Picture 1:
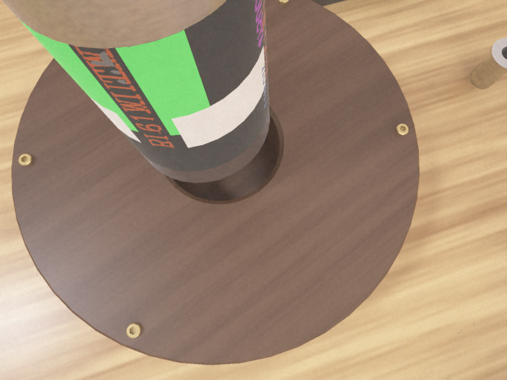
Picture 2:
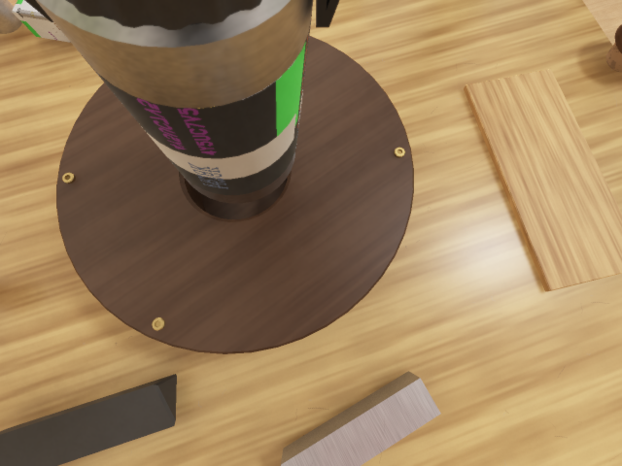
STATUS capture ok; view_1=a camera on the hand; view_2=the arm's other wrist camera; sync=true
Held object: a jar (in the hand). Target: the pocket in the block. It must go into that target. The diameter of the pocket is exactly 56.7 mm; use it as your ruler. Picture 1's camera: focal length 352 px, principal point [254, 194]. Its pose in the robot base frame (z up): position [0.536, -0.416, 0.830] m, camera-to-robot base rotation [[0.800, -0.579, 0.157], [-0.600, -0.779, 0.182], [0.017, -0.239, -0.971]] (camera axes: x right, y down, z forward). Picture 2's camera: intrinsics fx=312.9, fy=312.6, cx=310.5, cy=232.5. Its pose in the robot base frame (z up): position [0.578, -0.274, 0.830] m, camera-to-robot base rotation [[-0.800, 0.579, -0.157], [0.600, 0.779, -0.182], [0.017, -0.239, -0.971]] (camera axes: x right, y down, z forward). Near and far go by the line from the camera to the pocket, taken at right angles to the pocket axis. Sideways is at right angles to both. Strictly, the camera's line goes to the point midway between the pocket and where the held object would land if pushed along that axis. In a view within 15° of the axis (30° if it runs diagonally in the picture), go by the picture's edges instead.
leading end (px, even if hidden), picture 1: [203, 121]
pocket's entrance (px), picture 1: [220, 141]
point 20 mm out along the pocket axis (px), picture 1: [216, 123]
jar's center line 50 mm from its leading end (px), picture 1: [167, 33]
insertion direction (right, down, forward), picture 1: [-0.02, 0.24, 0.97]
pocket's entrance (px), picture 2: [235, 168]
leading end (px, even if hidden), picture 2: [237, 148]
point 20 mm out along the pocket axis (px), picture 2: [226, 149]
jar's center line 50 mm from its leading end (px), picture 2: [216, 78]
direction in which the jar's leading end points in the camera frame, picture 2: [-0.10, 0.18, 0.98]
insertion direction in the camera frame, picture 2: [-0.02, 0.24, 0.97]
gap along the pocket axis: 22 mm
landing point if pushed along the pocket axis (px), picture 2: [245, 168]
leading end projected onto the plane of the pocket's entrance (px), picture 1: [208, 141]
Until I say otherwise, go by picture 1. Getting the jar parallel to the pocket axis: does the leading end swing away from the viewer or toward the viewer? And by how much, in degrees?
away, 4°
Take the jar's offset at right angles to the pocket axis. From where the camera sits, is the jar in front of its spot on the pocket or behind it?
behind
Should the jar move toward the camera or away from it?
toward
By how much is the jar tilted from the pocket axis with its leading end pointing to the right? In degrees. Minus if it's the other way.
+4
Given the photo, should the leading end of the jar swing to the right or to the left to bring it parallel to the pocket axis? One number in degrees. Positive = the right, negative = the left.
-4
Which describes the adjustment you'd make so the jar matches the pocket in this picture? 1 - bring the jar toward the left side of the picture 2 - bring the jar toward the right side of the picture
2
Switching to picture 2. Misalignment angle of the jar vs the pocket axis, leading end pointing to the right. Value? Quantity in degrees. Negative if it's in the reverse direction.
-3
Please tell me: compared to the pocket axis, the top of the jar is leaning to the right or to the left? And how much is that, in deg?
right, 3°
